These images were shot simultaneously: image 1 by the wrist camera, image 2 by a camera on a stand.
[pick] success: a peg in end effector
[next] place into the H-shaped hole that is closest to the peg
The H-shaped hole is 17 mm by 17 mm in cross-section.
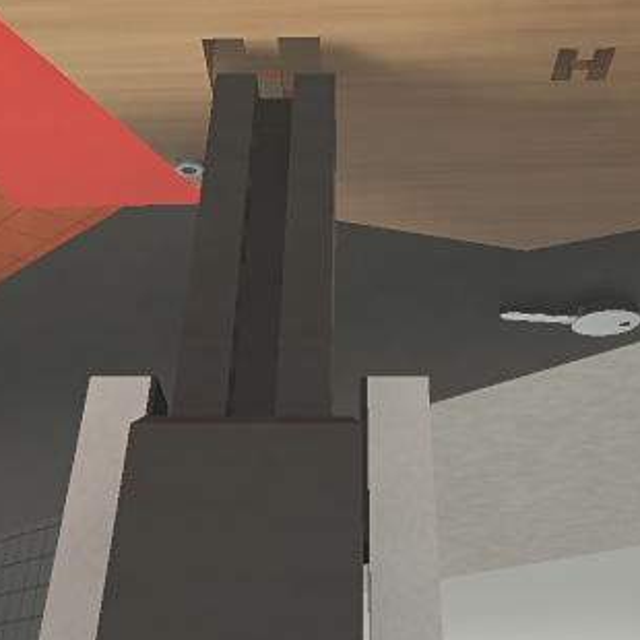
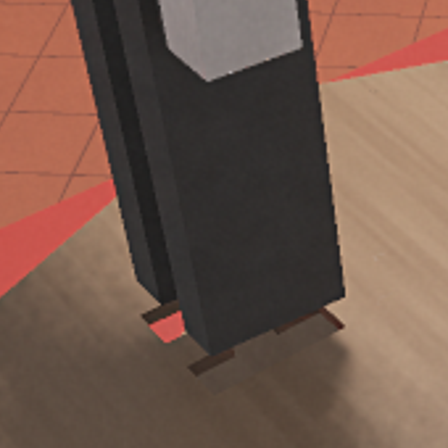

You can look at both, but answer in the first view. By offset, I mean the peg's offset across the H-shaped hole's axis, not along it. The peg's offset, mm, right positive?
2.3 mm
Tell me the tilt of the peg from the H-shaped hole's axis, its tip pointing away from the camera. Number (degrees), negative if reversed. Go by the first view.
4
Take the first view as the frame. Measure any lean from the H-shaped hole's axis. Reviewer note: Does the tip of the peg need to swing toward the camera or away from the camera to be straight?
The tip needs to swing 4° toward the camera.
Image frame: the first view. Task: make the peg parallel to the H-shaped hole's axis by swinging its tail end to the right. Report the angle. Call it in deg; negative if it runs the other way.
2
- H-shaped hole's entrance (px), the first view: [264, 71]
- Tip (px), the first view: [278, 108]
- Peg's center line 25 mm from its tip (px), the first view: [267, 272]
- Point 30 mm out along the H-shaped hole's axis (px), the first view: [255, 266]
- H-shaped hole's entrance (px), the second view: [242, 321]
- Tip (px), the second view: [240, 288]
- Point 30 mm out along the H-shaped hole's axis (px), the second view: [185, 101]
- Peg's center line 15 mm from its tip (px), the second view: [220, 174]
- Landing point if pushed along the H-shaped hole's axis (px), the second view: [252, 332]
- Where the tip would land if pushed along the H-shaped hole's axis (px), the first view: [279, 71]
